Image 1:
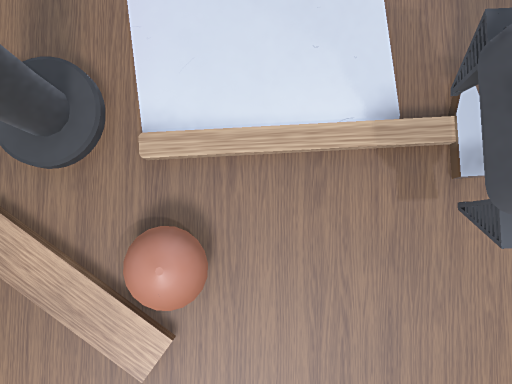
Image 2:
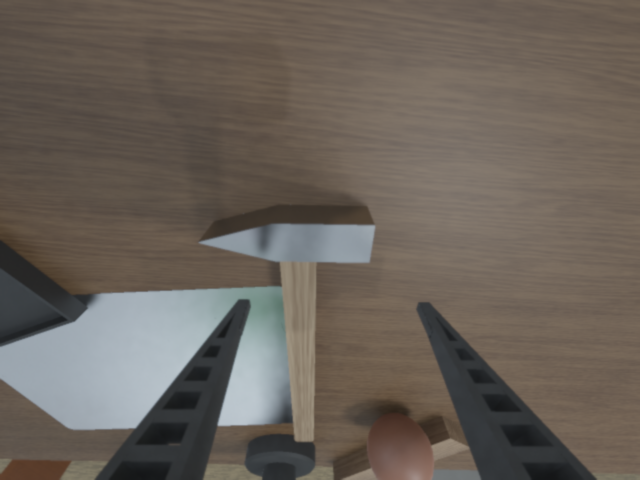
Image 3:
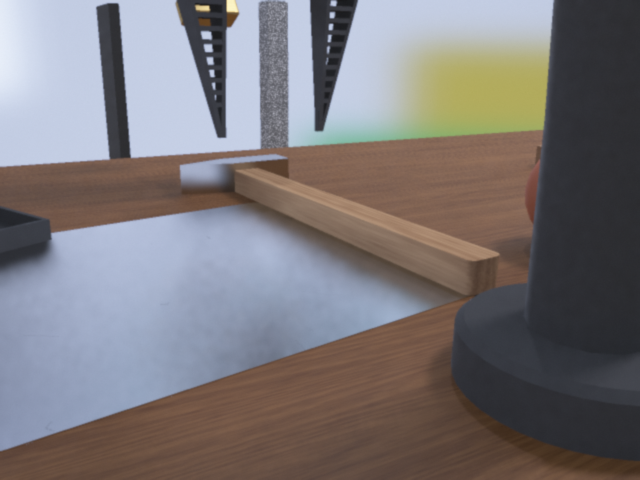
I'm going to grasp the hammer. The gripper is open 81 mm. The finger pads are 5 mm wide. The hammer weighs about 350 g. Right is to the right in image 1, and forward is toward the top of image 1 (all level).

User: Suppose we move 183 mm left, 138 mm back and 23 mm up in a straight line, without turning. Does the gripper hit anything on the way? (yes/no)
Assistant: no
